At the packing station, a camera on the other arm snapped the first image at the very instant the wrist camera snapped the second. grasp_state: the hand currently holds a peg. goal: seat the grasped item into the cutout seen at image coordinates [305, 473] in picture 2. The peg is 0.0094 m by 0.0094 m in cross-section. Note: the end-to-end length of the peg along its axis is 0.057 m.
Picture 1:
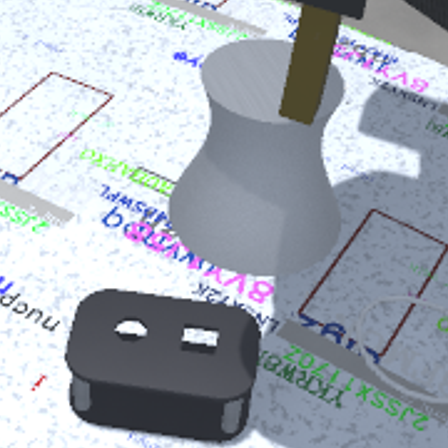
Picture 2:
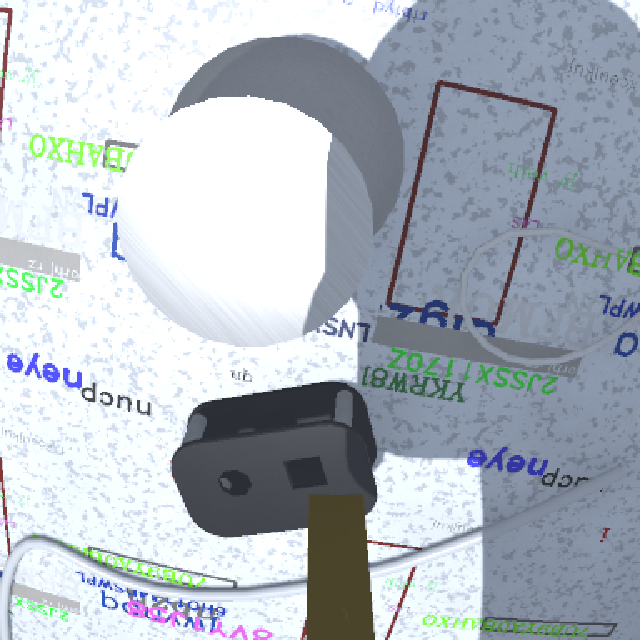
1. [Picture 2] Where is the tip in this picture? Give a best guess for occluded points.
[336, 513]

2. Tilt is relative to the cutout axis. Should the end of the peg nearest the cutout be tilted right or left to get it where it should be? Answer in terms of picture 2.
right

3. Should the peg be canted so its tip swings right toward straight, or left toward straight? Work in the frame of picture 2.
Right

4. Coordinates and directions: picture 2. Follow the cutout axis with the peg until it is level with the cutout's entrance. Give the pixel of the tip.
[346, 353]

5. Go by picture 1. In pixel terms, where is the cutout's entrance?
[199, 339]

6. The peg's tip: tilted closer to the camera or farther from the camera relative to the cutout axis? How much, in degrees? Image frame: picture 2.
farther, 1.4 deg

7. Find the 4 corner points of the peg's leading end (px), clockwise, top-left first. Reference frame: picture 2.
[311, 494], [360, 494], [359, 531], [312, 531]

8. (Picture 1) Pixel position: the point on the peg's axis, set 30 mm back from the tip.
[319, 24]

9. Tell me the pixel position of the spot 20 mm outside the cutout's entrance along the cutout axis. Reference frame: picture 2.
[299, 518]

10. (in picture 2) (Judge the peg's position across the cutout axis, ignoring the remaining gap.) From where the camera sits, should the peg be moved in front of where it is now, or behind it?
behind

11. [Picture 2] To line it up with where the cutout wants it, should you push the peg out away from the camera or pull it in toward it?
Push out

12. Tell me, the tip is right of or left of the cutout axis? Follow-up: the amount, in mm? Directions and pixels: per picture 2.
right, 8 mm

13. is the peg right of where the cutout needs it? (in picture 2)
yes

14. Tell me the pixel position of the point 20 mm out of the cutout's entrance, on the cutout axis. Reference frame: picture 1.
[204, 295]

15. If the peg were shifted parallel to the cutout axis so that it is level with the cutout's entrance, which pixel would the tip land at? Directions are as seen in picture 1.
[273, 264]

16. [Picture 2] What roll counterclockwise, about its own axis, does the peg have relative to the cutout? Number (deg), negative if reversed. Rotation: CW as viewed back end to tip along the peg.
-13.8

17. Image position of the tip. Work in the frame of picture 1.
[298, 112]

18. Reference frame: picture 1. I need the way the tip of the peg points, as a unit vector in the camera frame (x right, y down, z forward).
[-0.04, 0.54, 0.84]

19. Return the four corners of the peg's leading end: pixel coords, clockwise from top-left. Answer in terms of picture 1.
[288, 99], [317, 109], [309, 125], [279, 115]

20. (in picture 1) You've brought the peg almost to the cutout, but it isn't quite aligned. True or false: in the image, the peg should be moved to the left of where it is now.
True

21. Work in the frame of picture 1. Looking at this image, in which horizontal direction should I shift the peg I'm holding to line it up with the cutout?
To the left.
